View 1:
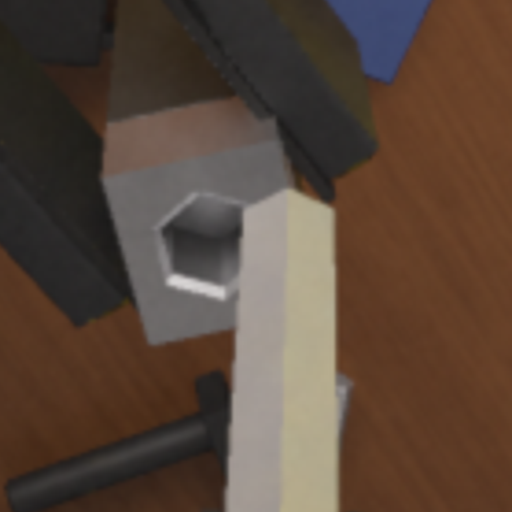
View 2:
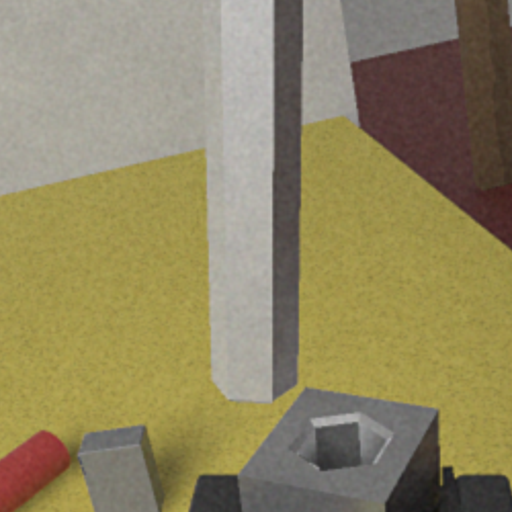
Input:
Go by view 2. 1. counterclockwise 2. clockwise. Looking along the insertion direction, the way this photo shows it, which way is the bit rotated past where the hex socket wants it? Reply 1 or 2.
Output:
2
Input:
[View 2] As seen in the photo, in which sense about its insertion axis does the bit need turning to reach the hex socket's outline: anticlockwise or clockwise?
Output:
anticlockwise
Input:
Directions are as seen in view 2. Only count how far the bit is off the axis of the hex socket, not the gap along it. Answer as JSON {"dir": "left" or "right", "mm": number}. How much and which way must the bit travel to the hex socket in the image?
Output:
{"dir": "right", "mm": 7.2}
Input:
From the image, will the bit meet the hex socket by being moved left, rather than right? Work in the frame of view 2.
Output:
No
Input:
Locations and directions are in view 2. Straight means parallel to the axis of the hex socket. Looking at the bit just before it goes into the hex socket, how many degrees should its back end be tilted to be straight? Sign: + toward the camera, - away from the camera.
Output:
+2°
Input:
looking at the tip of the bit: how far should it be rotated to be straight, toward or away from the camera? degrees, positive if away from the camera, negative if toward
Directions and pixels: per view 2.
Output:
+2°
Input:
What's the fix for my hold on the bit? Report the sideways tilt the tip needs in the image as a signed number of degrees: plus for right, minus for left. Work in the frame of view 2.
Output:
5°
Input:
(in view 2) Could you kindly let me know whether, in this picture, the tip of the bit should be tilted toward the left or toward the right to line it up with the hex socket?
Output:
The tip should be tilted toward the right.
